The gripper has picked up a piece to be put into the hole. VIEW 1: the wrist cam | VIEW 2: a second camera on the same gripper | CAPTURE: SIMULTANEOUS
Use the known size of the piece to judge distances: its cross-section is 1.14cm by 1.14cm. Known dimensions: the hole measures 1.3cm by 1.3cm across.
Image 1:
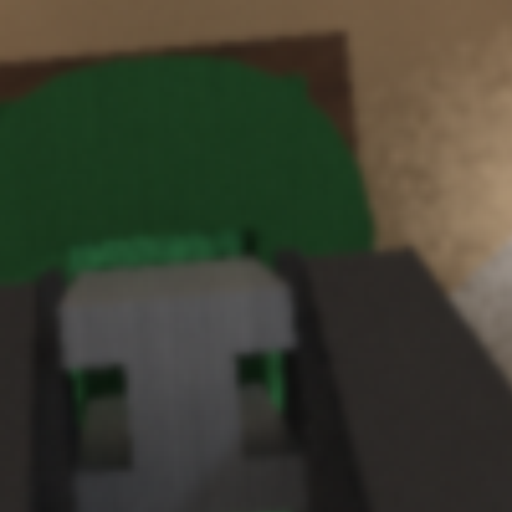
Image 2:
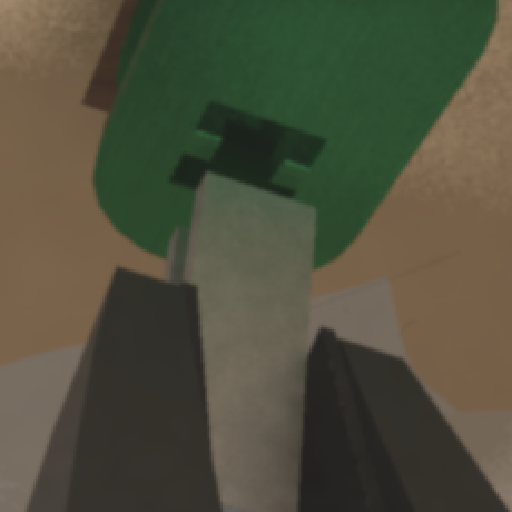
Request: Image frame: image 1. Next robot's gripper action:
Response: Move the piece 0.7 mm up in the image. Then guide it straight in.
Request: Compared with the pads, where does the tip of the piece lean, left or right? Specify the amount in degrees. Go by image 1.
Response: 0°
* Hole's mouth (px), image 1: [169, 329]
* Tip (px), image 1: [172, 351]
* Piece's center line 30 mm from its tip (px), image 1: [182, 402]
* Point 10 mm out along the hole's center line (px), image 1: [171, 341]
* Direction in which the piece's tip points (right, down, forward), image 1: [0.06, 0.10, 0.99]
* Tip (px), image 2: [241, 225]
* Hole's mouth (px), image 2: [246, 162]
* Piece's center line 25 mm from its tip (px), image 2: [215, 438]
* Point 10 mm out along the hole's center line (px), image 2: [238, 231]
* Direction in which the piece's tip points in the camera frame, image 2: [0.15, -0.67, 0.73]
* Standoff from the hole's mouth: 9.7 mm
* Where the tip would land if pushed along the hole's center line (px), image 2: [249, 158]
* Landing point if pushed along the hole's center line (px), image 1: [169, 338]
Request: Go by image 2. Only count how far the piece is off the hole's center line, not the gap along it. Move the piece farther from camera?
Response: Yes
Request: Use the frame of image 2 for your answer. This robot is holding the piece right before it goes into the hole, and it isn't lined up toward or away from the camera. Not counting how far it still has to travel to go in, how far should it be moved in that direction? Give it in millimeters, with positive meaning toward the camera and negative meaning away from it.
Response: -0.7 mm
